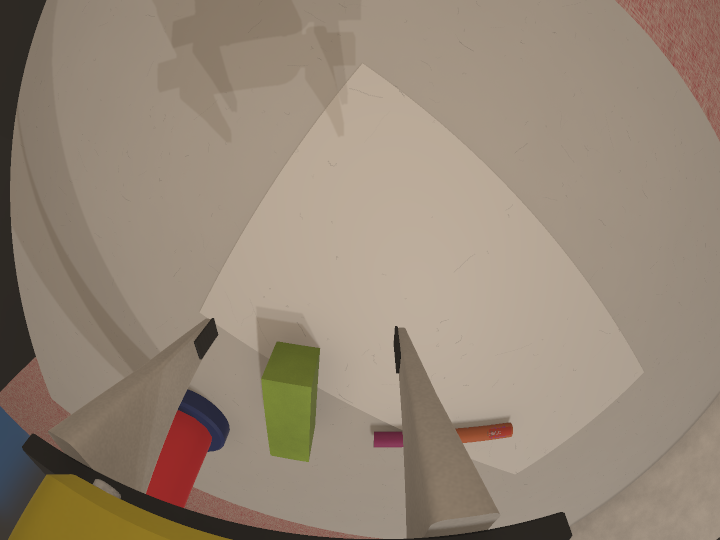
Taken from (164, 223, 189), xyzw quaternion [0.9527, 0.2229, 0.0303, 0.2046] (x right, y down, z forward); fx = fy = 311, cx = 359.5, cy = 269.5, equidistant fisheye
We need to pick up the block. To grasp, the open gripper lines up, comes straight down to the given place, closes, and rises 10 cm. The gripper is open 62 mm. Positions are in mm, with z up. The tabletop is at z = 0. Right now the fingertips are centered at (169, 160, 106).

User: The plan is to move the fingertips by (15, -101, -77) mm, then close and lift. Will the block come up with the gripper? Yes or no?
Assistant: Yes

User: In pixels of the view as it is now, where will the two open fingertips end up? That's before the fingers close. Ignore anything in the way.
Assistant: (253, 375) and (336, 381)

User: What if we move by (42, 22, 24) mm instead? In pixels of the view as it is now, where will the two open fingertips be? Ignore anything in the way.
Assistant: (341, 381) and (554, 373)

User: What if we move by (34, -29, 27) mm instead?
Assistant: (263, 462) and (438, 469)

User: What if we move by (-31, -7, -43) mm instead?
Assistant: (196, 261) and (317, 263)

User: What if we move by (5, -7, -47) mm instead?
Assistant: (261, 288) and (389, 291)

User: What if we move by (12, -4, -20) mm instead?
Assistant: (260, 318) and (412, 323)

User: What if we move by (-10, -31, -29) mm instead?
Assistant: (210, 330) and (336, 339)

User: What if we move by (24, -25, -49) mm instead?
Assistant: (286, 327) and (405, 331)

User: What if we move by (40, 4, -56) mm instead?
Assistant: (337, 291) and (458, 293)
